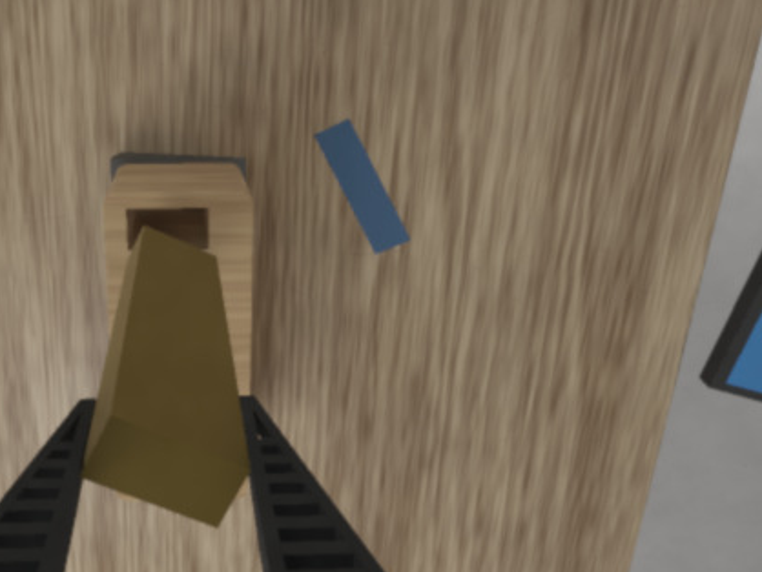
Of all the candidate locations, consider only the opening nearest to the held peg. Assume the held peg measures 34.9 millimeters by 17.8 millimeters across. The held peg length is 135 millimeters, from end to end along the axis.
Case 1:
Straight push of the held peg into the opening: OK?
No. Turn the held peg 25° counterclockwise, as seen from its rear end. Shift the held peg 2.4 mm left and 10.6 mm to the near side. Then slide it straight in.

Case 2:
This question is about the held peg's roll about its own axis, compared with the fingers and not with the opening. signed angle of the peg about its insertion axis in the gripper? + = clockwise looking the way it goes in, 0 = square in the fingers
+25°

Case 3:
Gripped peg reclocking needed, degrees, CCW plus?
+25°
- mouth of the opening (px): (167, 229)
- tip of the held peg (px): (172, 258)
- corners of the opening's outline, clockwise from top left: (125, 208), (208, 207), (208, 249), (127, 250)
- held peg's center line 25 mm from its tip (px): (171, 280)

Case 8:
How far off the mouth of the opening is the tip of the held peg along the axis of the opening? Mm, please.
Unclear from this far: probably 4 to 33 mm. A closer look would settle it.
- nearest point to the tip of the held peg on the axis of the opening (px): (167, 235)
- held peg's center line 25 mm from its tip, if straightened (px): (171, 280)
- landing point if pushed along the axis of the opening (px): (172, 251)
